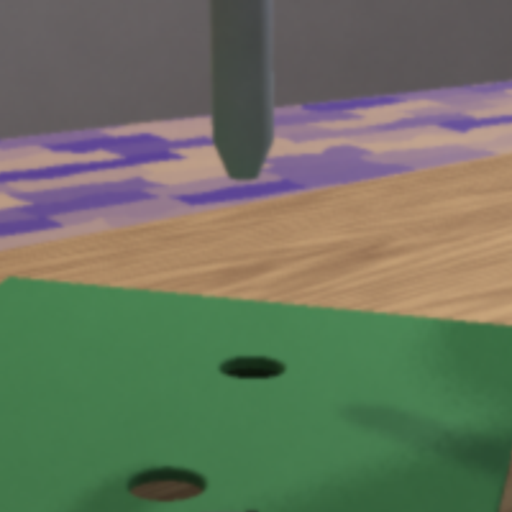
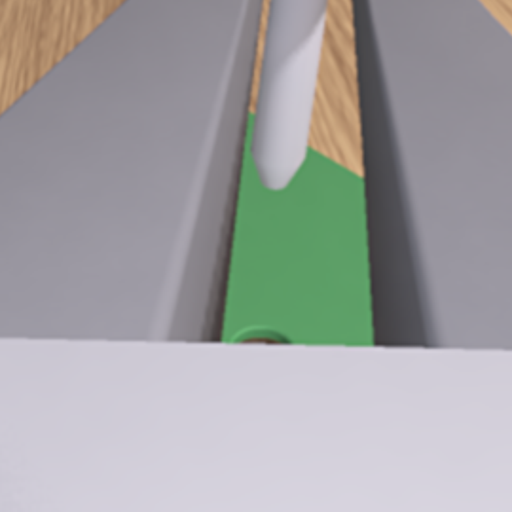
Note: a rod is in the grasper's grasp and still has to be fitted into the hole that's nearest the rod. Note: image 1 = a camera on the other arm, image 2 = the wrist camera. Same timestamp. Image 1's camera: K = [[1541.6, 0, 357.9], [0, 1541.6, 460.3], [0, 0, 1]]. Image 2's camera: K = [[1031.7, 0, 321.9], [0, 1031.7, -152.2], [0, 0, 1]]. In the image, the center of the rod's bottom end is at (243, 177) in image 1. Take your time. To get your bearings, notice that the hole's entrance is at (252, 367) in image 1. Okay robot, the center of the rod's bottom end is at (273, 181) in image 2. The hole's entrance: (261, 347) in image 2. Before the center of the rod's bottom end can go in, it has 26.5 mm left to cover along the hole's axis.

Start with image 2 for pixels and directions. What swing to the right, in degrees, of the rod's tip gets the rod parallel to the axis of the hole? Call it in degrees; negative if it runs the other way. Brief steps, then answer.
Tip at (273, 181)
20 mm back along its center line: (291, 54)
If it were straight, that would be at (283, 54)
The difference has a component of 7.9 px to the right
At about 7.12 px/mm, that's 7.9 / 7.12 = 1.1 mm
Its upper end leans asin(1.1 / 20) = 3° that way, so its tip points to the left
Answer: +3

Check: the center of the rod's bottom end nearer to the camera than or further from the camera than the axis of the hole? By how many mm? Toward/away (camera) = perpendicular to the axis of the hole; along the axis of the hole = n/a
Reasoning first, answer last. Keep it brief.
Image 2: tip at (273, 181), hole at (261, 347)
Image 1: tip at (243, 177), hole at (252, 367)
Let g be the gap along the axis, d the offset away from image 2's camera, and s the offset to the right in image 2
s ≈ 0.0 mm
In image 2 it looks 21.7 mm out along the axis: 0.78 g + 0.63 d = 21.7
In image 1 it looks 24.6 mm out along the axis: 0.94 g - 0.18 d + 0.29 s = 24.6
Solving: g = 26.5 mm, d = 1.7 mm
Answer: Further, 1.7 mm
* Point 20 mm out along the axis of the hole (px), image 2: (270, 228)
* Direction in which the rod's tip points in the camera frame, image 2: [-0.13, 0.97, 0.22]
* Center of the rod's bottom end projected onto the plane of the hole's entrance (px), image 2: (262, 339)
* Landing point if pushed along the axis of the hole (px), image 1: (241, 369)
